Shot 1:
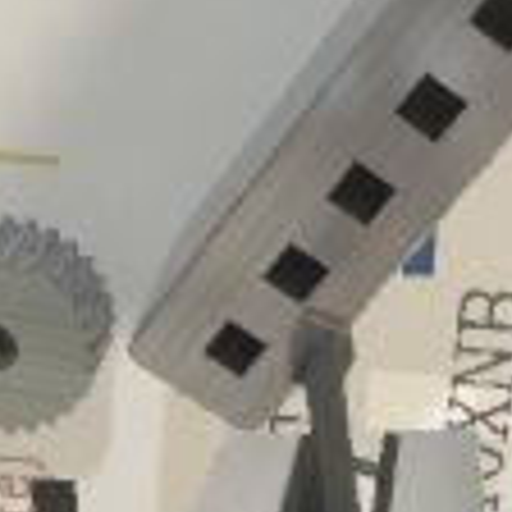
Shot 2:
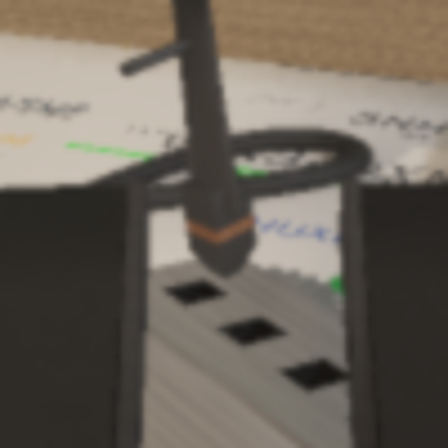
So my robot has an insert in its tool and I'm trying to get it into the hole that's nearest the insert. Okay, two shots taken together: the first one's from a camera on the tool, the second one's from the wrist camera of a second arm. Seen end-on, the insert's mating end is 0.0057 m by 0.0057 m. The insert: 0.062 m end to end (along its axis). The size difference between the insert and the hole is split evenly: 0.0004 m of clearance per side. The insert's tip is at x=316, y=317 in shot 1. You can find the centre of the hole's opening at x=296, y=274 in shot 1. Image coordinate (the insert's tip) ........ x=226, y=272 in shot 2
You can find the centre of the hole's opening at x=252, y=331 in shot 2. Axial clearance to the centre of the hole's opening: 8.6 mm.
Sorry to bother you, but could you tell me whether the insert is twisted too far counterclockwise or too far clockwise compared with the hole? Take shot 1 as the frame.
Counterclockwise

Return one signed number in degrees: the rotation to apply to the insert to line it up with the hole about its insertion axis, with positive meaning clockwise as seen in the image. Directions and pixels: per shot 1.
11

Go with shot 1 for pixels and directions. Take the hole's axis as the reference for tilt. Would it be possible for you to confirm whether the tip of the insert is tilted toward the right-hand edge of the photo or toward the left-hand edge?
It is tilted toward the left-hand edge.

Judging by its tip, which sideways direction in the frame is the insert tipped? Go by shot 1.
Left

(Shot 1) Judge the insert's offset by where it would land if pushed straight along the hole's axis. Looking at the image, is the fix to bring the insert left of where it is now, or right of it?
The fix is to bring it left.

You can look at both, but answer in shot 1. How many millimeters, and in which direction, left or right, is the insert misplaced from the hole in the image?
4 mm, right

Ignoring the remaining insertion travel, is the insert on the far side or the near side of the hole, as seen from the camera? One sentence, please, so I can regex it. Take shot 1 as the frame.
It is on the far side.
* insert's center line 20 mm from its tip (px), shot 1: x=327, y=407
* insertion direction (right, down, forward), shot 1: [0.03, -0.47, 0.88]
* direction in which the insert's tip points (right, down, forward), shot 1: [-0.11, -0.51, 0.85]
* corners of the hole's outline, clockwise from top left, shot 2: x=215, y=327, x=261, y=315, x=289, y=334, x=242, y=346
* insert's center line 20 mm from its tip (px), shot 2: x=205, y=117
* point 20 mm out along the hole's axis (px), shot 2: x=249, y=173
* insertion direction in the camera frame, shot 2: [0.02, 0.96, 0.28]
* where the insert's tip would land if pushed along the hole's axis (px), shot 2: x=227, y=339
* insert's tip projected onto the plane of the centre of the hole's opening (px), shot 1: x=322, y=286

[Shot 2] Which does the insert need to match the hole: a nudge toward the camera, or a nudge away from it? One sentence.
It needs a nudge away from the camera.
